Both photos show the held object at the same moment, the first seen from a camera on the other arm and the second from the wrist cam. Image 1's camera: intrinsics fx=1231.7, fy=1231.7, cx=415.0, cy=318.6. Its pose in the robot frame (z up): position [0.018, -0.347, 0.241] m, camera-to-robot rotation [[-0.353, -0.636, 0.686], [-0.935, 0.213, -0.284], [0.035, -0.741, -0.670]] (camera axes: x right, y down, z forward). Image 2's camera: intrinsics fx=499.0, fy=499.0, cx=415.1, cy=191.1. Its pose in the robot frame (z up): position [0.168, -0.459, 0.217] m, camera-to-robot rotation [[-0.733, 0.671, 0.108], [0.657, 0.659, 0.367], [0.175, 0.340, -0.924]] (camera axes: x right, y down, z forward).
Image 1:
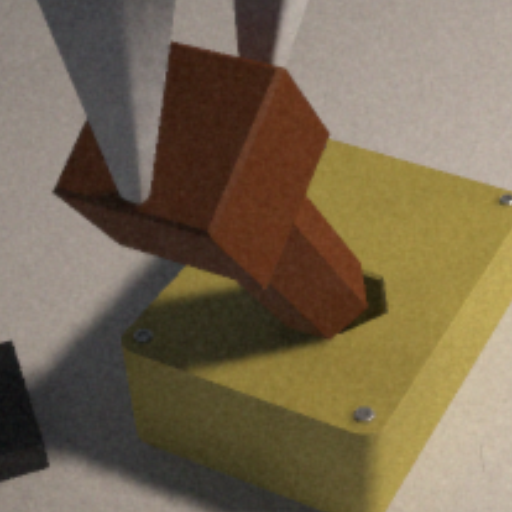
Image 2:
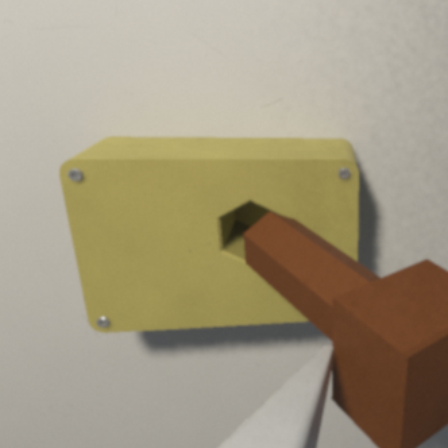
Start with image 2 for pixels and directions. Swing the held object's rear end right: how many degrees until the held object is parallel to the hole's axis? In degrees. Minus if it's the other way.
-32.7

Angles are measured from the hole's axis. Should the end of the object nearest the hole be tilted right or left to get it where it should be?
right

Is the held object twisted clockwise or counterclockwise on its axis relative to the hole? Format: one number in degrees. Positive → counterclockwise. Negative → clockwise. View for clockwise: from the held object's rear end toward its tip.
0.0

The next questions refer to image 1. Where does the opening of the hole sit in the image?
(336, 296)

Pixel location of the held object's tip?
(324, 295)

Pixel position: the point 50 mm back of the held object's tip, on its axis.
(252, 219)

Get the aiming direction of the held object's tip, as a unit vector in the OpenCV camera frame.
[0.24, 0.30, 0.92]

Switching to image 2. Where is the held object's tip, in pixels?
(270, 240)

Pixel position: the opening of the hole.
(252, 234)

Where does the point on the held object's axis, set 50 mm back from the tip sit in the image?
(349, 301)

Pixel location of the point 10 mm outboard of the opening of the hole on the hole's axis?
(249, 246)

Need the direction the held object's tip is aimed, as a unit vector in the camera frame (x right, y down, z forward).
[-0.68, -0.32, 0.66]

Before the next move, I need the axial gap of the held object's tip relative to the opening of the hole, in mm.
6.0 mm

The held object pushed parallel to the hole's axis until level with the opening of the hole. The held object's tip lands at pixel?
(271, 233)

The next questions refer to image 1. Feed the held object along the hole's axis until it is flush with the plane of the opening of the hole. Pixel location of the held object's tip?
(324, 313)

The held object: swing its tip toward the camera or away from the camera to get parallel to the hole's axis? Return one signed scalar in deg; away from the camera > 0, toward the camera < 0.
-29.1

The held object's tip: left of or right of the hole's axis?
Left
